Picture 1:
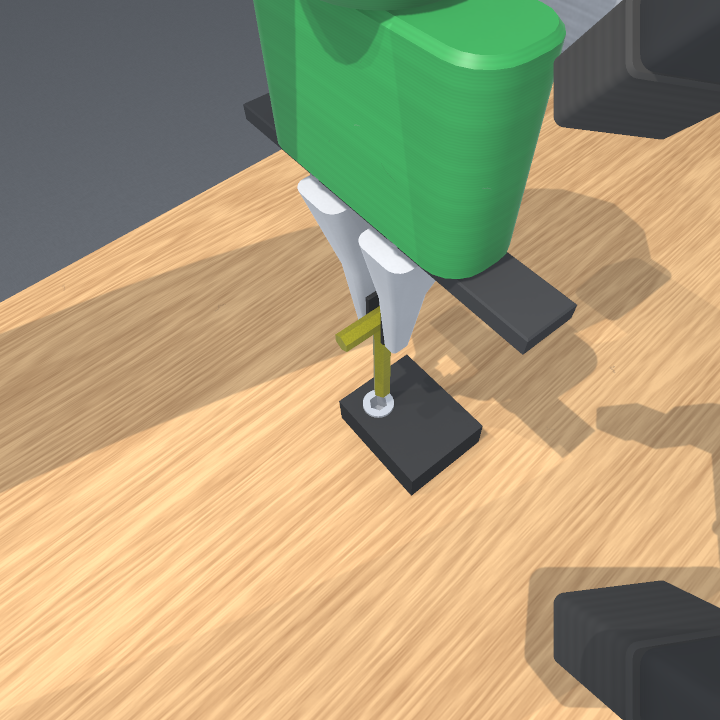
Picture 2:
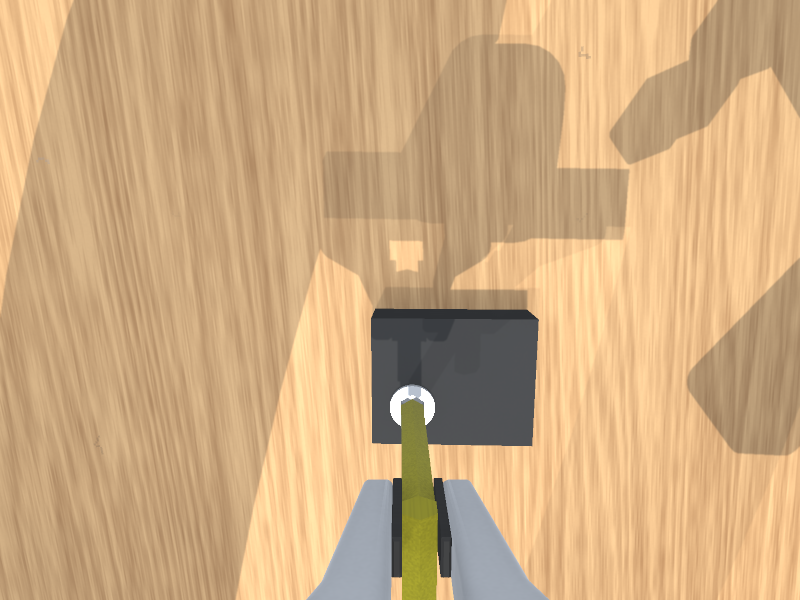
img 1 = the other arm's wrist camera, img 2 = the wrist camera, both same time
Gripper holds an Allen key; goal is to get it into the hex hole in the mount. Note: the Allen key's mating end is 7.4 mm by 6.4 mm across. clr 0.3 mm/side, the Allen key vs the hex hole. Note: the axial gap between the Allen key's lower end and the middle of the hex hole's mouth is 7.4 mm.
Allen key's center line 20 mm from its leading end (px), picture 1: (381, 366)
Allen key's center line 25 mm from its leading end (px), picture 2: (414, 452)
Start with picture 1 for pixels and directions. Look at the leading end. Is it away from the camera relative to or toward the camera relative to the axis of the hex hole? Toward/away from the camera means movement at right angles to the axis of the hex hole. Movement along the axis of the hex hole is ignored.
Away
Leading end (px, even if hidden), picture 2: (412, 410)
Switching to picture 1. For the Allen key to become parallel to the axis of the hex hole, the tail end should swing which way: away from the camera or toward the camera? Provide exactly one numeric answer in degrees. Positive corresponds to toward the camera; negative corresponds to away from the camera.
-2
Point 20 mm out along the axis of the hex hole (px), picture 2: (411, 437)
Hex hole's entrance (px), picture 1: (378, 402)
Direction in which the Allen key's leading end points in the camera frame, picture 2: [0.00, -0.18, 0.98]
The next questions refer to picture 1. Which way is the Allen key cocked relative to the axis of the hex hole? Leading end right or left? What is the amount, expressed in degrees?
1° left
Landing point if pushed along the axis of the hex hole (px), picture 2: (412, 400)
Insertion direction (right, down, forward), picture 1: [0.05, 0.58, 0.82]
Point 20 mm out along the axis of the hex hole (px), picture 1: (377, 378)
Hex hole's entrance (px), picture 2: (412, 407)
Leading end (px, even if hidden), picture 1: (381, 391)
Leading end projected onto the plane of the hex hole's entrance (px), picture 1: (382, 399)
